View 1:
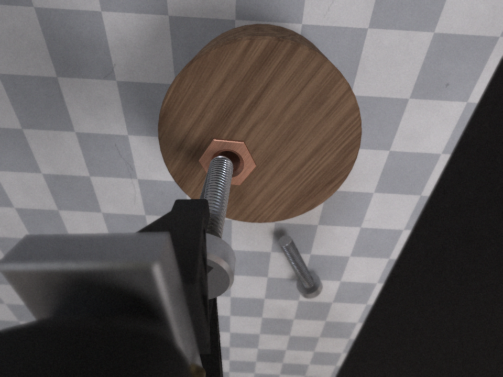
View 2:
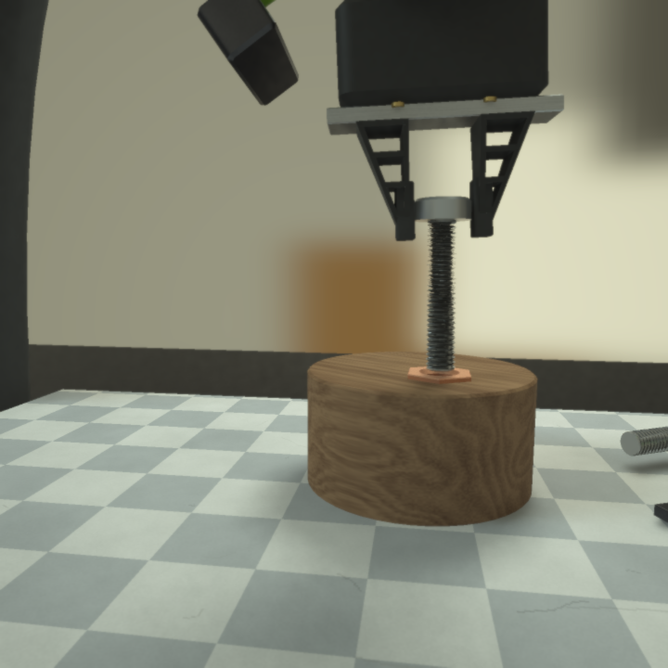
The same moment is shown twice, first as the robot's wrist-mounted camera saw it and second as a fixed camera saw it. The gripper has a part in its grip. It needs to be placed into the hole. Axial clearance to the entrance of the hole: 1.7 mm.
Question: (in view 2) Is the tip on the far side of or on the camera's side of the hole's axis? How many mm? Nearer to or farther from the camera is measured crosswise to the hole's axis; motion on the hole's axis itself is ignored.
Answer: Camera's side, 2.7 mm
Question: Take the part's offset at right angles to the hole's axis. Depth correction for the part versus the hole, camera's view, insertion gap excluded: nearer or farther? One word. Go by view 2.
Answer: farther
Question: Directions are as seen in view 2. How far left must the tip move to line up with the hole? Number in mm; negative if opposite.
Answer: 0.4
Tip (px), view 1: [221, 165]
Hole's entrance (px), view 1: [227, 164]
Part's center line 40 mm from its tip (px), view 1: [209, 217]
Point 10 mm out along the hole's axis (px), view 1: [225, 174]
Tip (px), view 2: [440, 369]
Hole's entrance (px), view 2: [439, 371]
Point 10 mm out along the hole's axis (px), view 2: [439, 348]
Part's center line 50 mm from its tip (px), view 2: [441, 246]
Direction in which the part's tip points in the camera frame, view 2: [0.01, 0.99, 0.12]
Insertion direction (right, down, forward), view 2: [-0.01, 0.99, 0.12]
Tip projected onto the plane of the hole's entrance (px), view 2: [440, 373]
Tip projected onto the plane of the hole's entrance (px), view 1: [222, 164]
